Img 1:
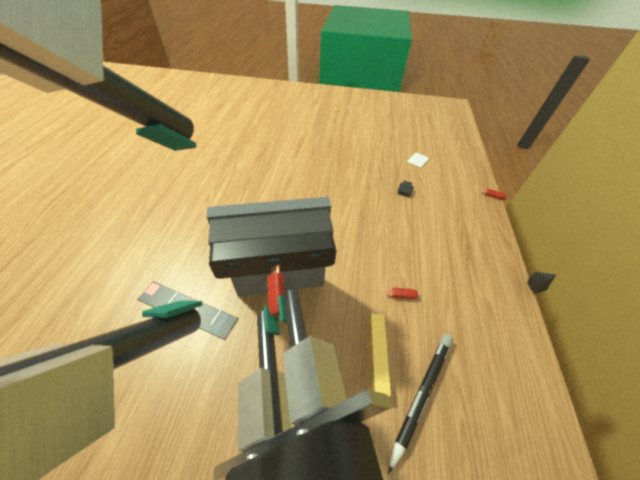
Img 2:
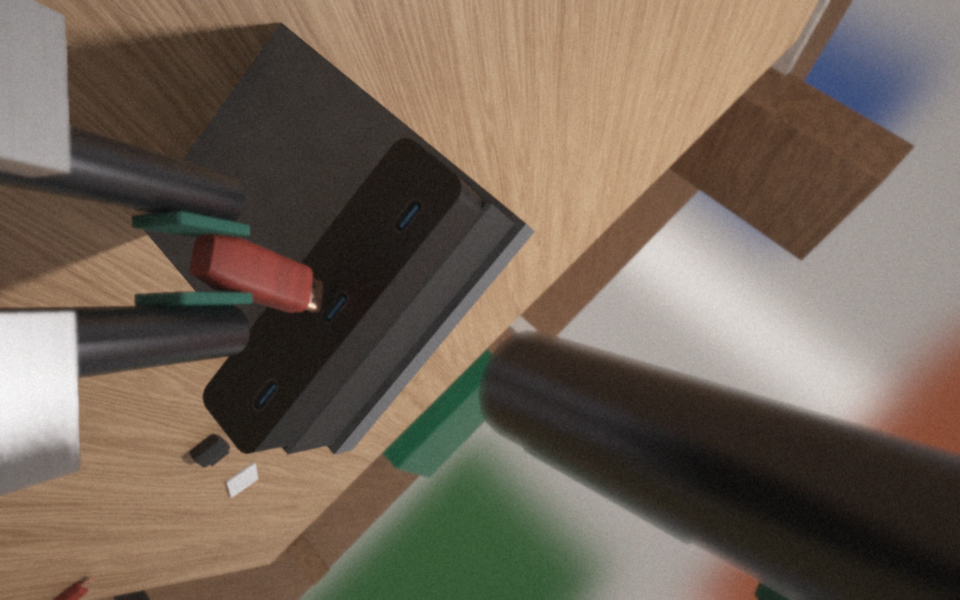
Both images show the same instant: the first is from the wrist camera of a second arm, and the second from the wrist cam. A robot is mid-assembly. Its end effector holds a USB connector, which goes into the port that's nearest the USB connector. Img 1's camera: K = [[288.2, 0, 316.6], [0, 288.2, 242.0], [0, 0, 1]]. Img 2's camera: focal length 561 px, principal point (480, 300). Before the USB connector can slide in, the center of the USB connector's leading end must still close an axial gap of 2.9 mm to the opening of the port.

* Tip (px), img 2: (318, 296)
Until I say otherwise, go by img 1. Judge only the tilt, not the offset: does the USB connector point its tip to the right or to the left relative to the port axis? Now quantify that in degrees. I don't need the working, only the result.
Right, 2°
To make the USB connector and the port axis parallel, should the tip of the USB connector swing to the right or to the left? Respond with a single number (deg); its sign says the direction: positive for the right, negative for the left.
-2
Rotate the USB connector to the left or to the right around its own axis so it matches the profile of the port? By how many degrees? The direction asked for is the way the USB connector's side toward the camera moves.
Right, 43°
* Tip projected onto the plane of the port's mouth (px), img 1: (274, 263)
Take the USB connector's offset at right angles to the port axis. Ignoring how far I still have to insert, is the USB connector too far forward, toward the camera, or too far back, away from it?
It's too far back.
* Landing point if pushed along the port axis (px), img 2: (325, 298)
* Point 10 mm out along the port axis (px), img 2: (310, 303)
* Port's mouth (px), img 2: (334, 307)
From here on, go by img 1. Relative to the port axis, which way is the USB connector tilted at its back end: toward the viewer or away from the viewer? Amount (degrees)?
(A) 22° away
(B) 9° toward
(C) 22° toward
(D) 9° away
D
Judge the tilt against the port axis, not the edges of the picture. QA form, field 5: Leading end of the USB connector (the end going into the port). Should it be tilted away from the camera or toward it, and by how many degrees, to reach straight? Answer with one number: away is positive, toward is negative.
9°
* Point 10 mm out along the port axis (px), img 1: (275, 272)
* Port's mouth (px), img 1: (274, 260)
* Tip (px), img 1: (275, 266)
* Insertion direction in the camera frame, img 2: [0.33, 0.11, 0.94]
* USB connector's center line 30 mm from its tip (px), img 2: (221, 261)
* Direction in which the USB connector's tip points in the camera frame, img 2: [0.41, 0.24, 0.88]
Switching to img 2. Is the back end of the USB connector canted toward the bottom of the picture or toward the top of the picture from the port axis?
Up
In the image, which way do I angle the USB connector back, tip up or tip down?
Tip up
